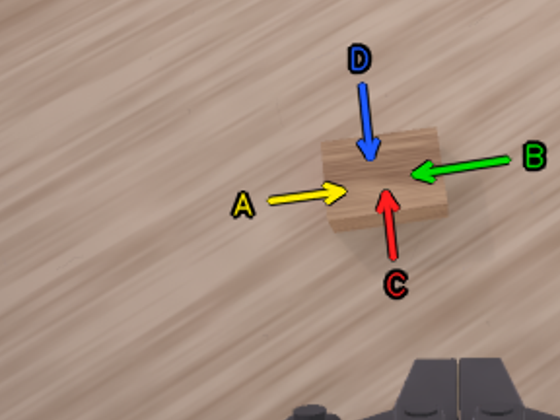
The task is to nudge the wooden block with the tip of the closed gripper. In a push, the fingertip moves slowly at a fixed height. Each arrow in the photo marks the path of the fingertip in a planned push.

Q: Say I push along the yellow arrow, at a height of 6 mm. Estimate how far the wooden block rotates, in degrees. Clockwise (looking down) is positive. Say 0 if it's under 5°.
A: 0
